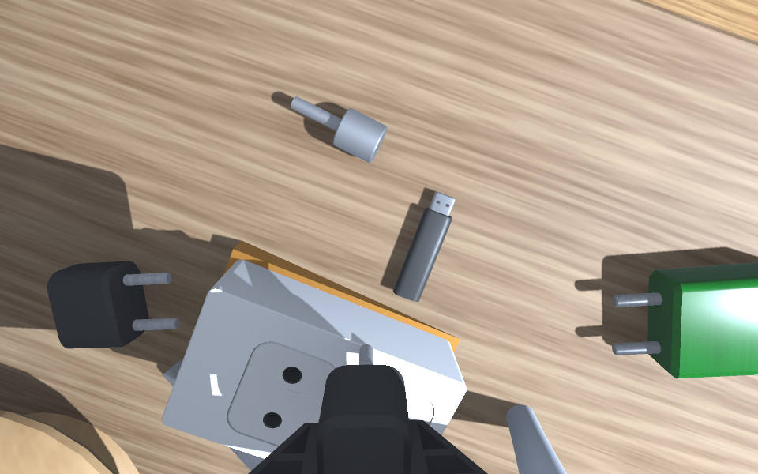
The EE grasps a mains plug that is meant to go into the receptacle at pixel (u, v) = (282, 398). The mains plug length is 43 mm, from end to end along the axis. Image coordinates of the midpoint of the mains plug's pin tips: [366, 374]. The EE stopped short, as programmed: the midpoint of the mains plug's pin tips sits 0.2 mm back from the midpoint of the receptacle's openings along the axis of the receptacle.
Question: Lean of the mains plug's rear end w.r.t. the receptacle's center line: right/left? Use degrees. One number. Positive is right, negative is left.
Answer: -0.8
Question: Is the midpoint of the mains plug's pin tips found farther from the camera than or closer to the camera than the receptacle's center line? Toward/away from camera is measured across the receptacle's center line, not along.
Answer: closer
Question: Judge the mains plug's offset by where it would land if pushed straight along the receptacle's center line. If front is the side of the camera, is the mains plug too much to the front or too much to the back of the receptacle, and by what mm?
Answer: Too much to the front, 13 mm.
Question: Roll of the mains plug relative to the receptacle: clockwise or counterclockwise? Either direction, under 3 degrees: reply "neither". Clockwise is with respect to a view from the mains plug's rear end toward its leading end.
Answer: counterclockwise
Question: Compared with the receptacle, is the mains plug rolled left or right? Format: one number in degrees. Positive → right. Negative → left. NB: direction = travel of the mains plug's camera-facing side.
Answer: -23.9
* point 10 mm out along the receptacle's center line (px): [276, 417]
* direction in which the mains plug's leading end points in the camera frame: [-0.01, -0.26, 0.97]
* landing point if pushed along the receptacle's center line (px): [366, 374]
